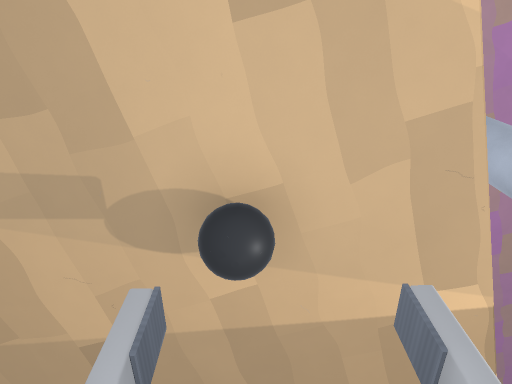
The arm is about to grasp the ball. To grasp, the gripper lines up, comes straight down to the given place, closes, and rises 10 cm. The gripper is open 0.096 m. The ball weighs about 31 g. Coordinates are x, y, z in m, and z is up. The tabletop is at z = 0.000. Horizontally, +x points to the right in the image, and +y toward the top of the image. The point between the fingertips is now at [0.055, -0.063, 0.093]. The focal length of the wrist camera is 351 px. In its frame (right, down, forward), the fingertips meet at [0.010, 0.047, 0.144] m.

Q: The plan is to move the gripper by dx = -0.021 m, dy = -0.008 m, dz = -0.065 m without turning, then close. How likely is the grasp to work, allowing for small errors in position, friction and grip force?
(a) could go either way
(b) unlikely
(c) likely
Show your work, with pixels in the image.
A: Open fingertips: [154, 237] and [317, 235]
Their height above the table: 0.027 m
Way in: clear.
The fingers overlap it by 0.019 m from their tips.
Width at the pads: 0.044 m
Once gripped, the pads press on it about 10° from head-on.
Weight: about 31 g
Center of mass: [236, 241], 0.006 m horizontally from the middle of where it's gripped
The pads can hold that.
Answer: c
